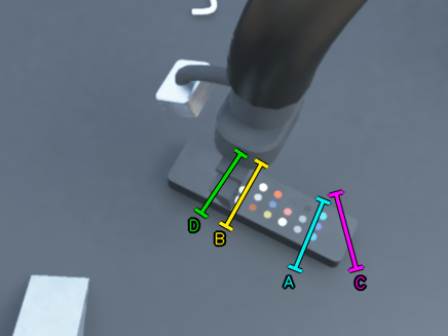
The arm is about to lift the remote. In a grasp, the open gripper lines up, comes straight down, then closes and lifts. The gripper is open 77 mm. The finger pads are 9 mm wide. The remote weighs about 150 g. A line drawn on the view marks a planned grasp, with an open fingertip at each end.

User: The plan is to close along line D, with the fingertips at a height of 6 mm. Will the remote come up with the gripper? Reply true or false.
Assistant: true
